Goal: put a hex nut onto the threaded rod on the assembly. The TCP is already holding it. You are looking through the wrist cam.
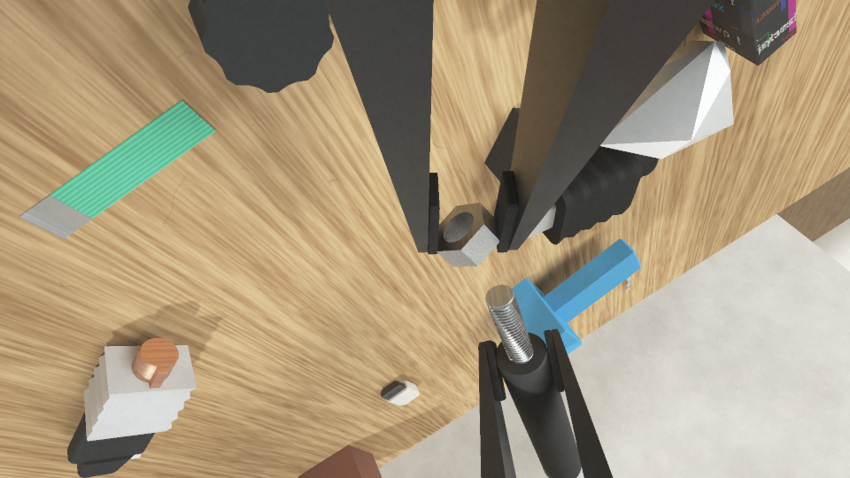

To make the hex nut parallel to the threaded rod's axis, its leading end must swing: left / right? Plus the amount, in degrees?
left, 19°
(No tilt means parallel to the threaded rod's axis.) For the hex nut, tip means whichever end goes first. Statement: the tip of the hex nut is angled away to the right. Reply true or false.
true
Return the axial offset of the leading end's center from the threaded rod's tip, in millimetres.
23 mm
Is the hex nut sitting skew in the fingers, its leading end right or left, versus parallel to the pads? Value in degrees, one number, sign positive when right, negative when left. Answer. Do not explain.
+38
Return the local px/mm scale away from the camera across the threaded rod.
2.9
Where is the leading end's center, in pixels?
(475, 243)
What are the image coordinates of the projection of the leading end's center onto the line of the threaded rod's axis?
(477, 237)
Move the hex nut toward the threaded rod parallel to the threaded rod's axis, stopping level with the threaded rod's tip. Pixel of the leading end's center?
(497, 302)
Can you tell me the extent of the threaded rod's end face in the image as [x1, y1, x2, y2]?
[485, 284, 513, 307]
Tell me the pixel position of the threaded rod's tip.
(499, 295)
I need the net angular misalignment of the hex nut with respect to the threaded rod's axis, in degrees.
19°
